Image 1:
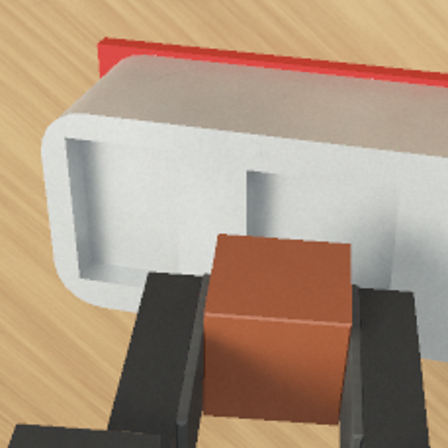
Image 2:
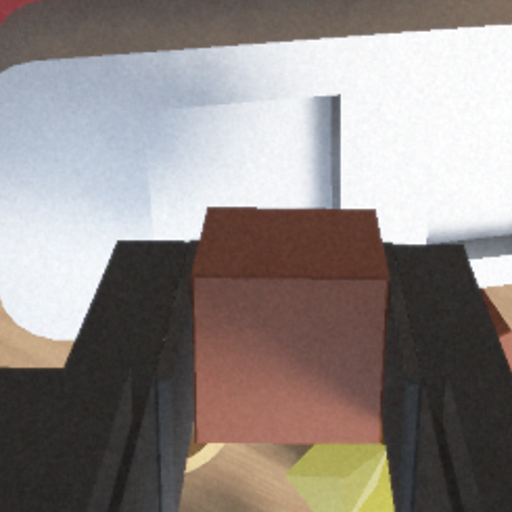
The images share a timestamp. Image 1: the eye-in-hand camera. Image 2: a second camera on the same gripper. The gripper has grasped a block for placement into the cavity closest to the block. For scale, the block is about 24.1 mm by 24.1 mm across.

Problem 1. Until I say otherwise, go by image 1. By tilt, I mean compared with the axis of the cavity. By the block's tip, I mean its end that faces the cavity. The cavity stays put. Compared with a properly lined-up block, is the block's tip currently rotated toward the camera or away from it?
The tip is rotated 2° toward the camera.

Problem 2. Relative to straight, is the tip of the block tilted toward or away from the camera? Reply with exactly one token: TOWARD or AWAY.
TOWARD

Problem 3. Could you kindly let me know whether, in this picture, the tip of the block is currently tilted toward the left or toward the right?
The tip is tilted toward the left.

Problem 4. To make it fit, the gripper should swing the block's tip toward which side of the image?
Right

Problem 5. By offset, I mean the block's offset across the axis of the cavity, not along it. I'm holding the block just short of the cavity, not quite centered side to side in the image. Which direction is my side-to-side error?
Leftward.

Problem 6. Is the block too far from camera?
No

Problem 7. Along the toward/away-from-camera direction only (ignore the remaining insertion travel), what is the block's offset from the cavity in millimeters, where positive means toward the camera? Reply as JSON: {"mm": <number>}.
{"mm": 3.1}

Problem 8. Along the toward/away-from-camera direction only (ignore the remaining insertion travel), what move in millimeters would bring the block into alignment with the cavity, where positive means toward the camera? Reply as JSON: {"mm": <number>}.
{"mm": -3.1}

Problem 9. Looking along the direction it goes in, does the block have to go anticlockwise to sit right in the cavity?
Yes
